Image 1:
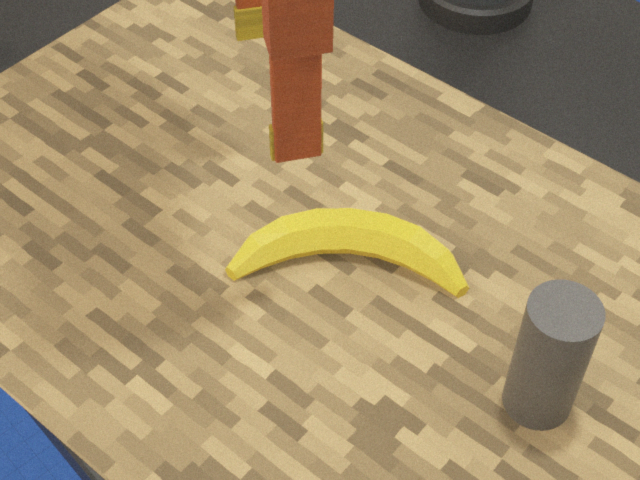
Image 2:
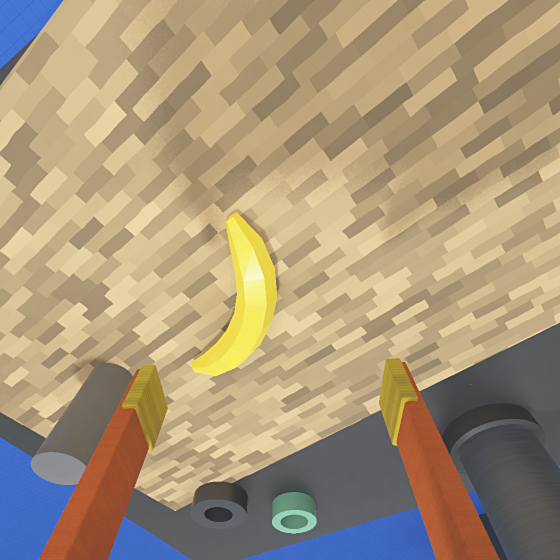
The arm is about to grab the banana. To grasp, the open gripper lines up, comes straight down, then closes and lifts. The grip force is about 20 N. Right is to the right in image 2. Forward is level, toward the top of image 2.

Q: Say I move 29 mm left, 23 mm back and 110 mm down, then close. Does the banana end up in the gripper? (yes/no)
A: yes

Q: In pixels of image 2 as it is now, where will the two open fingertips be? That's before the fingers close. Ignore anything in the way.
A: (174, 297) and (298, 293)

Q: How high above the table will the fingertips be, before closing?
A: 7 mm

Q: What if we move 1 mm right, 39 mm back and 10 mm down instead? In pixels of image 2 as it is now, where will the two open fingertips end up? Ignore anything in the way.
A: (183, 426) and (366, 422)

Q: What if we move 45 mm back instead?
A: (178, 452) and (368, 448)

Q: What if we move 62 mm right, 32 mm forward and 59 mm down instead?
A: (301, 259) and (476, 254)

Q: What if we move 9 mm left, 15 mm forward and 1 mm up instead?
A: (133, 363) and (366, 356)
